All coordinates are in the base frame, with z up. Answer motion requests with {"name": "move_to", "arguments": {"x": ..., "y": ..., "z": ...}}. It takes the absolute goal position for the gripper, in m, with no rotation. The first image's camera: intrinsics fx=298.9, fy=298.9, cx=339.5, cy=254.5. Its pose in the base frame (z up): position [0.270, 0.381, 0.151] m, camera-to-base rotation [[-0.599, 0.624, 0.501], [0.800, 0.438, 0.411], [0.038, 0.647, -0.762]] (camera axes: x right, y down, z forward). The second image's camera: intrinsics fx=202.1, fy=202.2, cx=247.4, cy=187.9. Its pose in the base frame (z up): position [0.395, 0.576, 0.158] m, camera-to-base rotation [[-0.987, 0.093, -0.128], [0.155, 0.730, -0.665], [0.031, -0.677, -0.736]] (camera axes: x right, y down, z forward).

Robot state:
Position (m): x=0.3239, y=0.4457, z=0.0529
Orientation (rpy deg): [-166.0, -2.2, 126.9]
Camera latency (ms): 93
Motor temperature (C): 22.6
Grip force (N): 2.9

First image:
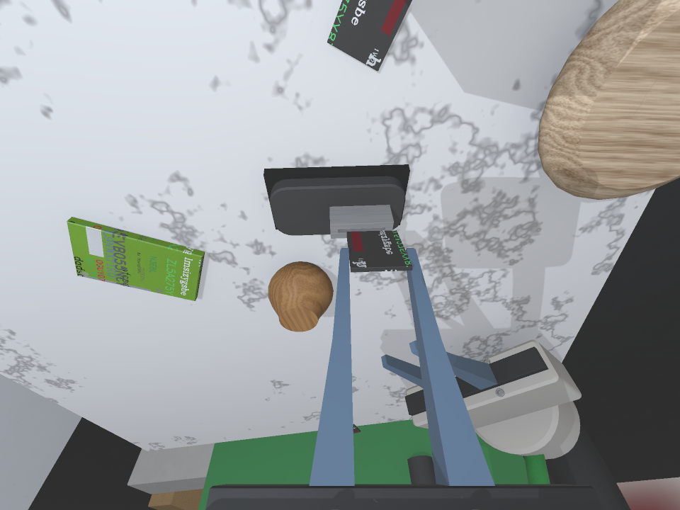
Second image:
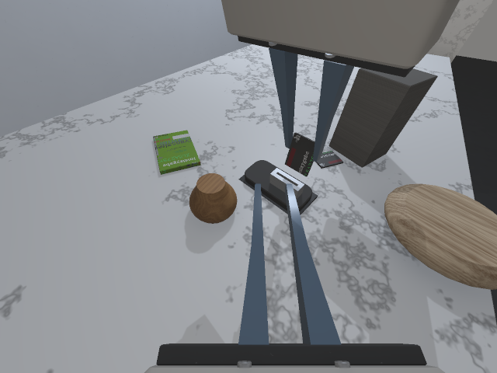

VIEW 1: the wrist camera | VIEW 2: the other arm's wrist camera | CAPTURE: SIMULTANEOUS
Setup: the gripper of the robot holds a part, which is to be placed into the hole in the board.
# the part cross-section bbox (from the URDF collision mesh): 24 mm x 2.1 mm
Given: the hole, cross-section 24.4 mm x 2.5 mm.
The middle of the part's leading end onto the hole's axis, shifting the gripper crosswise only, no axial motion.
{"name": "move_to", "arguments": {"x": 0.3314, "y": 0.4469, "z": 0.0521}}

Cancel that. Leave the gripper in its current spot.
{"name": "move_to", "arguments": {"x": 0.3239, "y": 0.4457, "z": 0.0529}}
